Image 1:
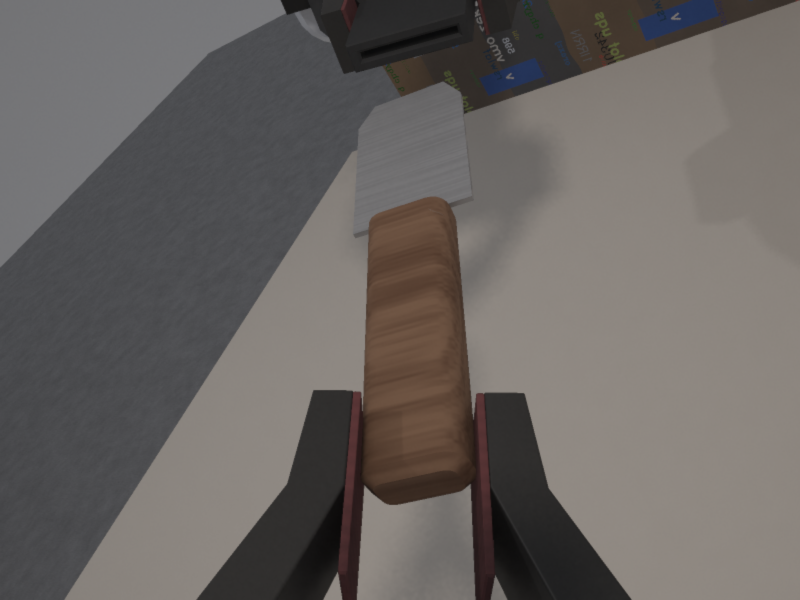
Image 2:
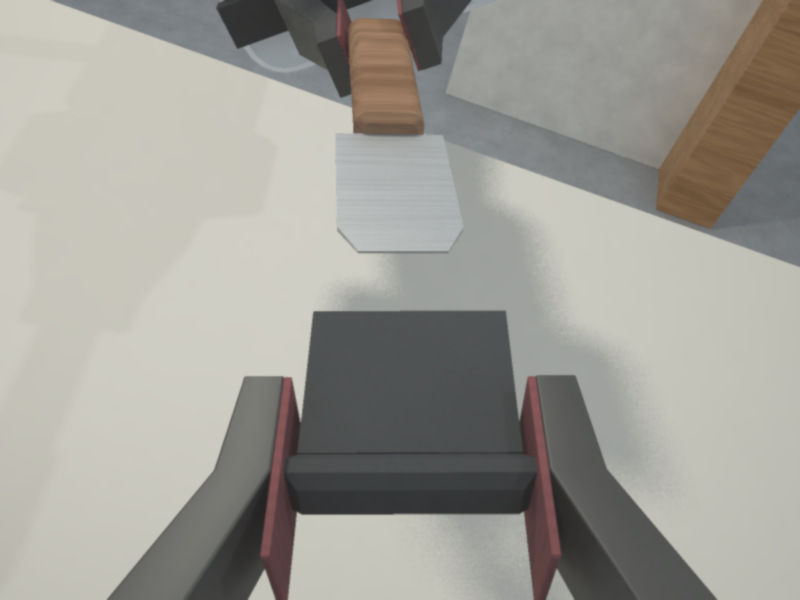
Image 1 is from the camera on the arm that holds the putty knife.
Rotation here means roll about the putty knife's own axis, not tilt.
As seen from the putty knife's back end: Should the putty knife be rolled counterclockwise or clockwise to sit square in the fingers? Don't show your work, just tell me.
Clockwise
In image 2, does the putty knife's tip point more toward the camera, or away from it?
Toward
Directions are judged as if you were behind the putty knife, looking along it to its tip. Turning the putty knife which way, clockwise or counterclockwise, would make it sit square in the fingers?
Clockwise
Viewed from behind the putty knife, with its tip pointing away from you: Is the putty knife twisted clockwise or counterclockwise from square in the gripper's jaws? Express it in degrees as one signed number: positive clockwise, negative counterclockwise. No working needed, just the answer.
-22
